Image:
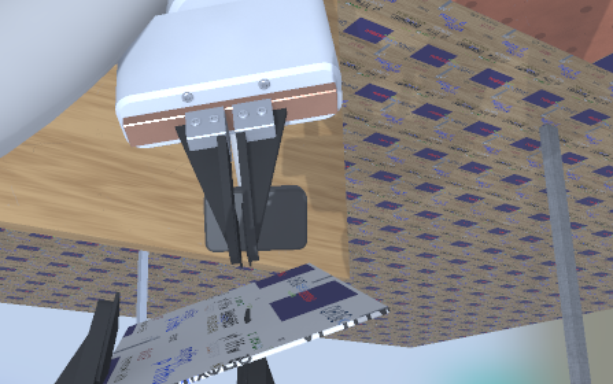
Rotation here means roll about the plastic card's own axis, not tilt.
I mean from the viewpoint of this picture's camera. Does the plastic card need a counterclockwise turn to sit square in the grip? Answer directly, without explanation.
no
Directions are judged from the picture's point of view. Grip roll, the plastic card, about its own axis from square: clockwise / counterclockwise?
counterclockwise
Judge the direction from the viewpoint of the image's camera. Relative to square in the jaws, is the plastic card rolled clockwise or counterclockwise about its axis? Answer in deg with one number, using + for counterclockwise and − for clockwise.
27.3
